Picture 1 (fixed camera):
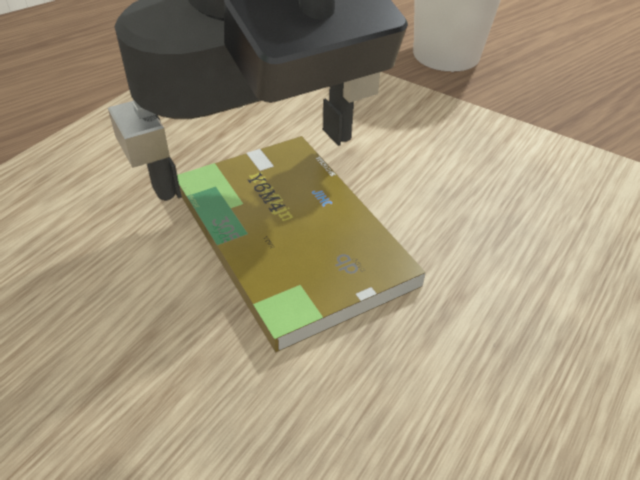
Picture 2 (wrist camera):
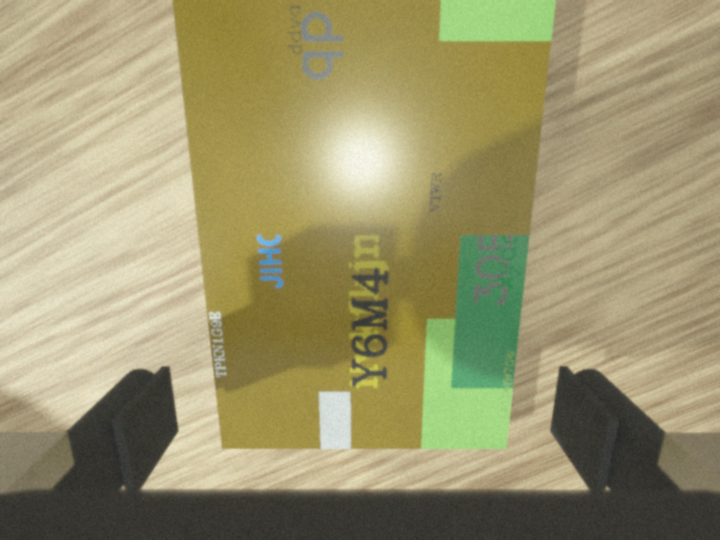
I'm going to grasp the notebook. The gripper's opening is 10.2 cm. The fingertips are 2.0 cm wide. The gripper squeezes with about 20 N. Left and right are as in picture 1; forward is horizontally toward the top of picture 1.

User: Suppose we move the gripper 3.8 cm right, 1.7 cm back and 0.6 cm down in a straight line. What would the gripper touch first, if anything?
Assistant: Nothing
